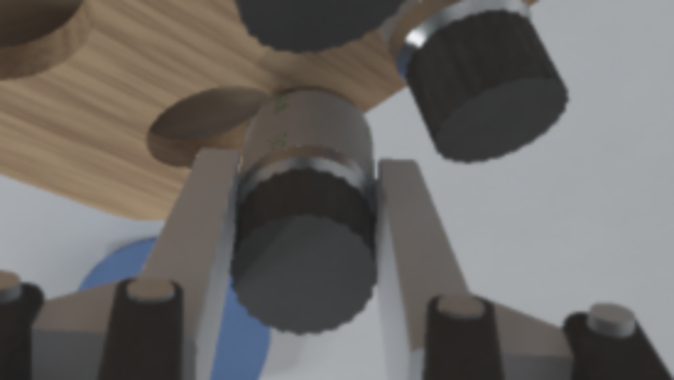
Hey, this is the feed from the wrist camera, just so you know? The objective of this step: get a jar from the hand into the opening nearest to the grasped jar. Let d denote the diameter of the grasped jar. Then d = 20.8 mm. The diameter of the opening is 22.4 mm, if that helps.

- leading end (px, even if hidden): (309,136)
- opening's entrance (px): (214,129)
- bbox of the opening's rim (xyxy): [146, 86, 280, 168]
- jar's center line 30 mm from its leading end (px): (305,239)
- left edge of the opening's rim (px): (148,150)
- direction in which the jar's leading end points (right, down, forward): [0.01, -0.45, 0.89]
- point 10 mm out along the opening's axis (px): (229,179)
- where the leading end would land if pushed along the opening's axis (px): (301,113)
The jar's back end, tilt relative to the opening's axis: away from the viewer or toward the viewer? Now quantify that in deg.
toward, 31°
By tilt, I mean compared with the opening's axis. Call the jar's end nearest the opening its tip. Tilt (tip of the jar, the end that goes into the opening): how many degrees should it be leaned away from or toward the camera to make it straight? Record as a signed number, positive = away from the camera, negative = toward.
-31°
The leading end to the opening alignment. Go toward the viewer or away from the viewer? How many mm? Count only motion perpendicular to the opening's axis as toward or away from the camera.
toward, 4 mm
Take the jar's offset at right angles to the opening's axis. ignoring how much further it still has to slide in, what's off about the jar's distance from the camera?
it's too far
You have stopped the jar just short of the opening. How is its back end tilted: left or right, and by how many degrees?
Left, 12°
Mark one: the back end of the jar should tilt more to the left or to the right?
right
